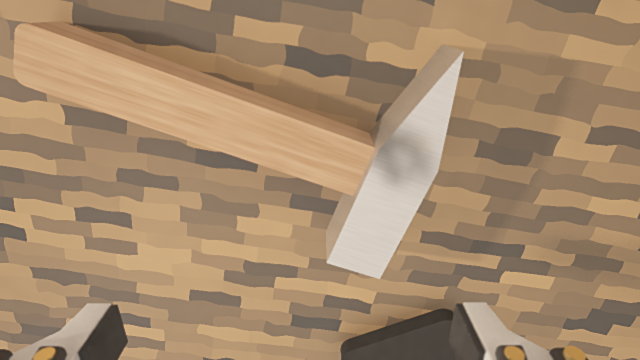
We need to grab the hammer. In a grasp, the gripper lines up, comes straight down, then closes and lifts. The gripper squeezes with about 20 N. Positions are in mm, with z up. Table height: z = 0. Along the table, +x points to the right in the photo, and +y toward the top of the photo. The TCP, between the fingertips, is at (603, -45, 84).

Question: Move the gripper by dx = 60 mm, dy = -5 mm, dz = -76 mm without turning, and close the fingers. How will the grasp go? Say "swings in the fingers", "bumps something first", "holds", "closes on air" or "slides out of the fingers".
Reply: holds
